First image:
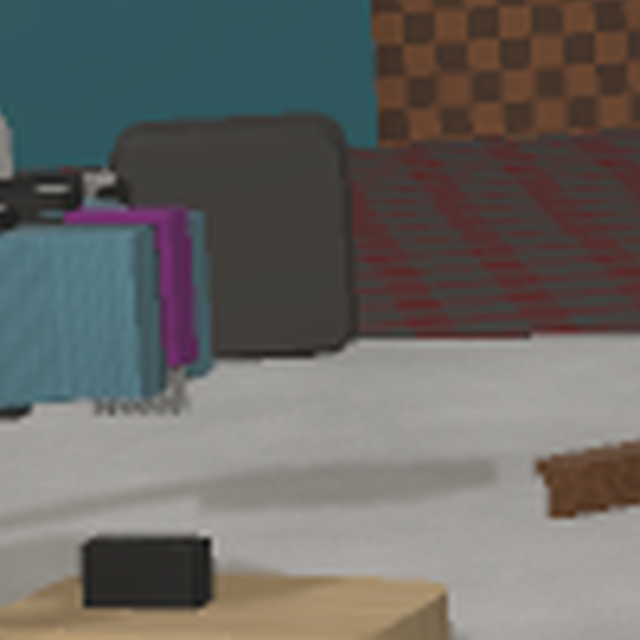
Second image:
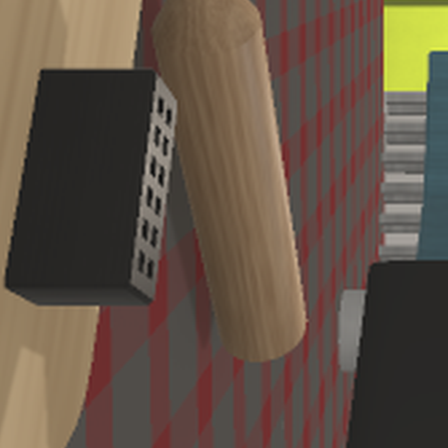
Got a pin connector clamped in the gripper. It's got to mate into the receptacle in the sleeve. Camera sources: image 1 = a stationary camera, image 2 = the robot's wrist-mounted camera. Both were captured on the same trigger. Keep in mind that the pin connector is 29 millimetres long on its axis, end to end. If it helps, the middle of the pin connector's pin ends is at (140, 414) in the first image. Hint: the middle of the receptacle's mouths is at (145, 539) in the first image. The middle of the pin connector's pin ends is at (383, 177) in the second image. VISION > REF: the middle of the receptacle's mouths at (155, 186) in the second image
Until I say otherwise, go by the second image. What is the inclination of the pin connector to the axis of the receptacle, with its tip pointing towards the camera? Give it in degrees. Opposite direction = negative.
0

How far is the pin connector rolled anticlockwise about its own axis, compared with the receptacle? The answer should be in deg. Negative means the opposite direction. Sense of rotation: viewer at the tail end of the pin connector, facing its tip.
-1

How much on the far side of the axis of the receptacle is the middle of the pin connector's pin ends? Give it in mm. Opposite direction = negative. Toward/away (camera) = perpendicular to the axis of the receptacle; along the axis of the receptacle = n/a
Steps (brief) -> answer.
The second image: tip at (383, 177), receptacle at (155, 186)
The first image: tip at (140, 414), receptacle at (145, 539)
Let g be the gap along the axis, d the offset away from the second image's camera, and s the offset downward in the second image
s ≈ -0.7 mm
In the second image it looks 17.8 mm out along the axis: 0.96 g + 0.28 d = 17.8
In the first image it looks 17.6 mm out along the axis: 0.98 g - 0.19 d + 0.03 s = 17.6
Solving: g = 18.2 mm, d = 1.2 mm
Answer: +1.2
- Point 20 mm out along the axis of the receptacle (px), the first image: (135, 400)
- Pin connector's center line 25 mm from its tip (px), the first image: (128, 237)
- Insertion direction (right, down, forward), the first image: [0.06, 0.98, 0.17]
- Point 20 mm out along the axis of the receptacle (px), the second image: (405, 186)
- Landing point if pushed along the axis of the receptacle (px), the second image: (159, 177)
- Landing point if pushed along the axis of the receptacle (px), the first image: (148, 540)
